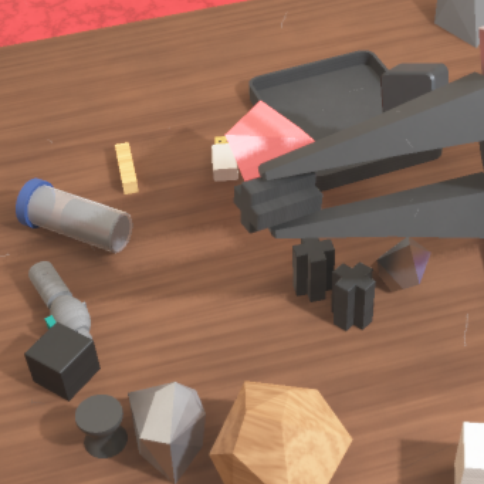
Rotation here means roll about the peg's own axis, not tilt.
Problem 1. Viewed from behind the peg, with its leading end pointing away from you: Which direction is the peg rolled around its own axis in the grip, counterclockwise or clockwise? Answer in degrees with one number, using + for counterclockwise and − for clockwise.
24.2
